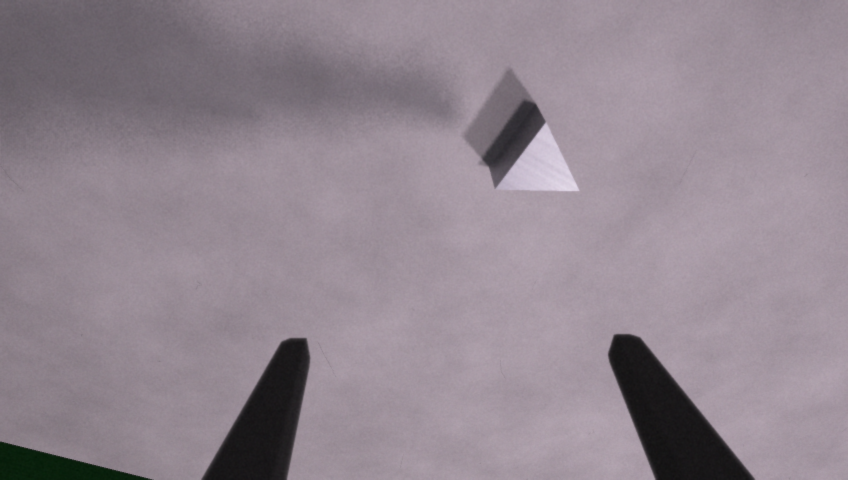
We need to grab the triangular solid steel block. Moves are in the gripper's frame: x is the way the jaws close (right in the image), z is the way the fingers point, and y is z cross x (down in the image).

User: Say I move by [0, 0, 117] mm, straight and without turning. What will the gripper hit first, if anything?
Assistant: The triangular solid steel block

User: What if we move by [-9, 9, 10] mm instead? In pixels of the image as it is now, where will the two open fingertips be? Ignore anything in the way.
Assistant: [284, 345] and [556, 342]

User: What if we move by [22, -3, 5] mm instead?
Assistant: [409, 319] and [702, 315]

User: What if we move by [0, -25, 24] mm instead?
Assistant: [311, 195] and [601, 193]

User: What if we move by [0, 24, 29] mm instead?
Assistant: [335, 330] and [562, 328]
